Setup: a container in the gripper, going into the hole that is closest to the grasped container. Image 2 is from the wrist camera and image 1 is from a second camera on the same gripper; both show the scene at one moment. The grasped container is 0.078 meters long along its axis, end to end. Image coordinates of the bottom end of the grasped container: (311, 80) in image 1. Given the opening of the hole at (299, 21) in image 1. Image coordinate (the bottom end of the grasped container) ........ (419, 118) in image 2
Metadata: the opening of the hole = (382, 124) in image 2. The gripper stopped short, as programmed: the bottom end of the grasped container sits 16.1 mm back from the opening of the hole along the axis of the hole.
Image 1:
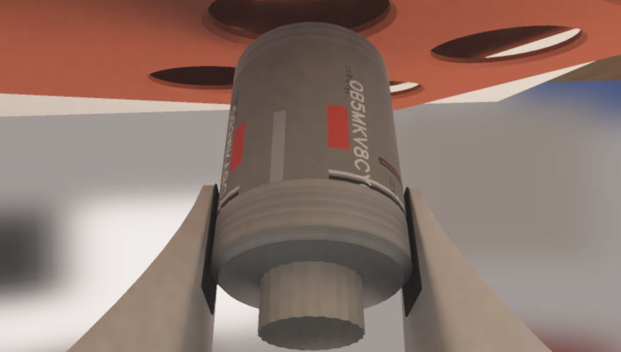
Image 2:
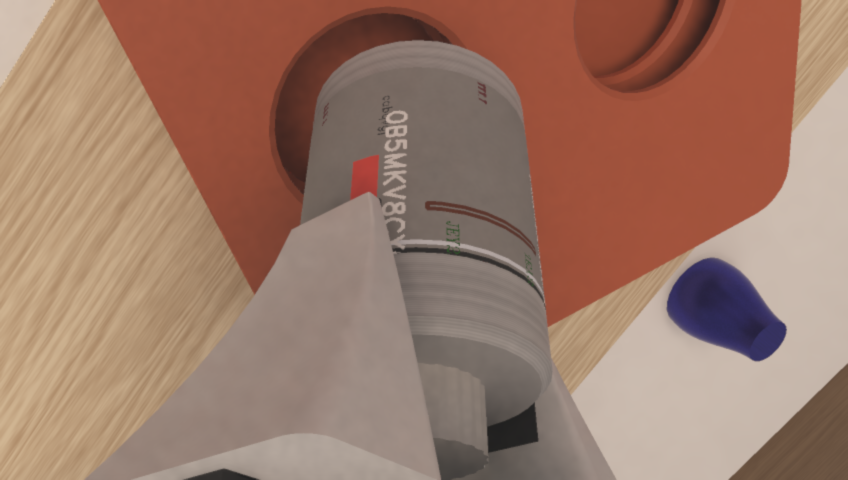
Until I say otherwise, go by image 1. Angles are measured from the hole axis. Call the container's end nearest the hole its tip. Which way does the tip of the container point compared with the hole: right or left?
Right
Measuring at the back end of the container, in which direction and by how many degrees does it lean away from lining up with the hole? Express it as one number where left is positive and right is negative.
+2°
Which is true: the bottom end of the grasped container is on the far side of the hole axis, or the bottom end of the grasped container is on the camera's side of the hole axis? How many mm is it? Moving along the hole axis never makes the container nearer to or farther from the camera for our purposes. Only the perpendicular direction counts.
6.8 mm to the far side
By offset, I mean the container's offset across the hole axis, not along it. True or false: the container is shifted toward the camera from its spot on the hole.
False
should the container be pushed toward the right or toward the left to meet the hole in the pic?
toward the left
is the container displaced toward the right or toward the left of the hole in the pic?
toward the right
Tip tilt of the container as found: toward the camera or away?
As found, the tip is tilted 34° away from the camera.
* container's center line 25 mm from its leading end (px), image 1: (311, 143)
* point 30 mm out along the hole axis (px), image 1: (303, 123)
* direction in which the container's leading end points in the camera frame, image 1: [0.00, -0.82, 0.58]
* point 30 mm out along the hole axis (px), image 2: (432, 170)
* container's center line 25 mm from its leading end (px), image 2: (418, 204)
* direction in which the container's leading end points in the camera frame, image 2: [0.00, -0.82, 0.58]
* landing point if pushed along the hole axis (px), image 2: (392, 97)
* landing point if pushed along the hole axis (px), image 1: (309, 28)
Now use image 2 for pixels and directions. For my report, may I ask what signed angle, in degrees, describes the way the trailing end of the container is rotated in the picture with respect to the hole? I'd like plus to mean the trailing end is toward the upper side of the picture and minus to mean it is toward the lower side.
-24°
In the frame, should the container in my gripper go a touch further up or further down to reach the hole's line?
down
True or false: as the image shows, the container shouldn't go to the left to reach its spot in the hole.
False
